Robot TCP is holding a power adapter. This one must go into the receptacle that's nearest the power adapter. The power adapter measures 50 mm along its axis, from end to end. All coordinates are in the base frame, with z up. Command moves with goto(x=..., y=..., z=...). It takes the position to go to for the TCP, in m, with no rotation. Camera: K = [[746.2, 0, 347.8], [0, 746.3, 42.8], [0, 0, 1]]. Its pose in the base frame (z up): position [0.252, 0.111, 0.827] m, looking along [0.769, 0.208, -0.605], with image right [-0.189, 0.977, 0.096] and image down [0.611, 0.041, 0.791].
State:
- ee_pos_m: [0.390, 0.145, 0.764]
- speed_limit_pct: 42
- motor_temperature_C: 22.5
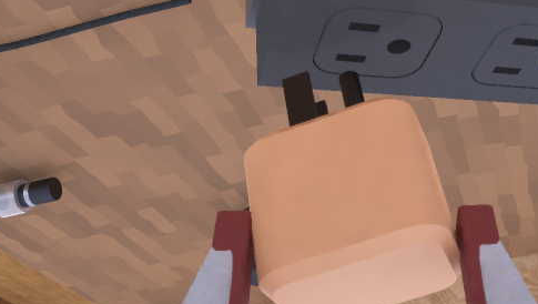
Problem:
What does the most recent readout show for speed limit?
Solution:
42%

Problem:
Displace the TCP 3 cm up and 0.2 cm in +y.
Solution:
goto(x=0.390, y=0.147, z=0.794)
